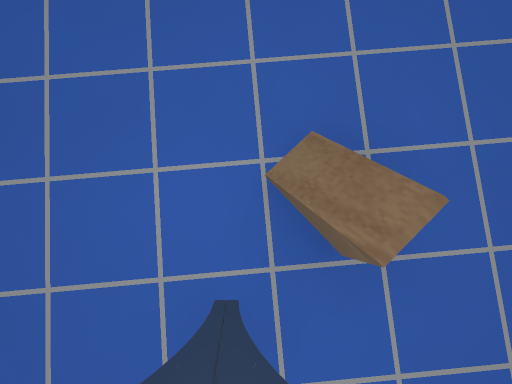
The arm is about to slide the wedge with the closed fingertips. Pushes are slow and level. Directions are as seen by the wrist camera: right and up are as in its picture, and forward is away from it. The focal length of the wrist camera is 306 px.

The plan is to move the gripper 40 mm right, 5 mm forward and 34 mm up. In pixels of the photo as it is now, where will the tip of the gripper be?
(331, 215)

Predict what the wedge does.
It slides along with almost no turn.

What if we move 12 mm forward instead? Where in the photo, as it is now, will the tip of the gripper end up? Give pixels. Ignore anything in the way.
(229, 295)

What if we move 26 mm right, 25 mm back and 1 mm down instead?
(307, 342)
